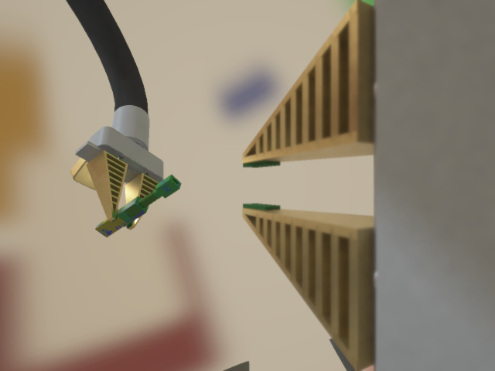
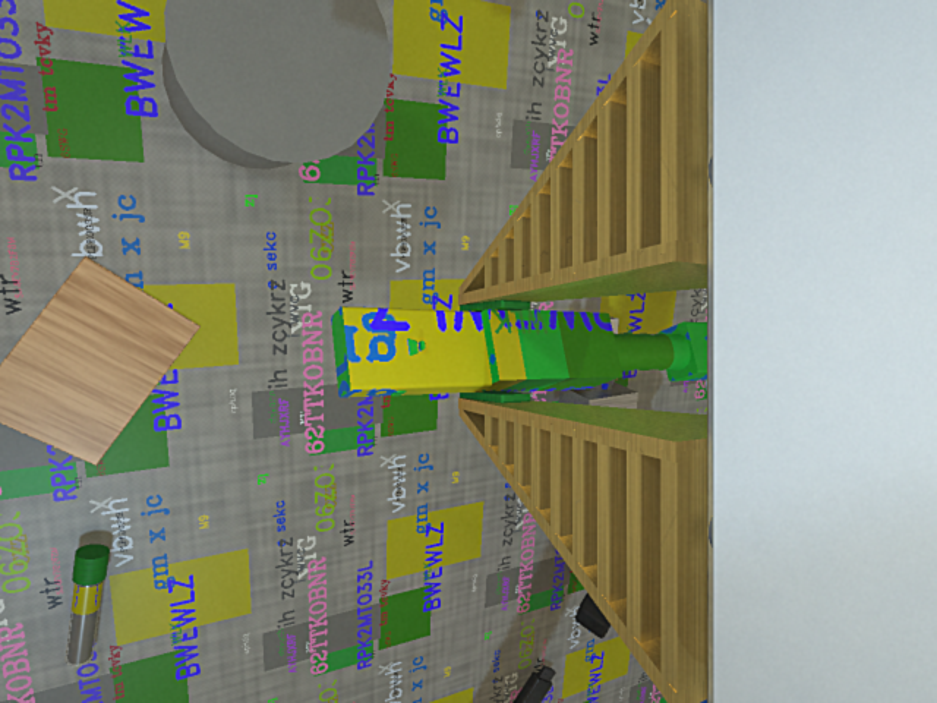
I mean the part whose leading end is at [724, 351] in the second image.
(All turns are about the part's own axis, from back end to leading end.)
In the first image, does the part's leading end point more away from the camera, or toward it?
Toward
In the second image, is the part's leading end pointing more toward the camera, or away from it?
Away
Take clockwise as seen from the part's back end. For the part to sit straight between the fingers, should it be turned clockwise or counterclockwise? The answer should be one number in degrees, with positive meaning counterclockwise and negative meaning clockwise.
-16.8
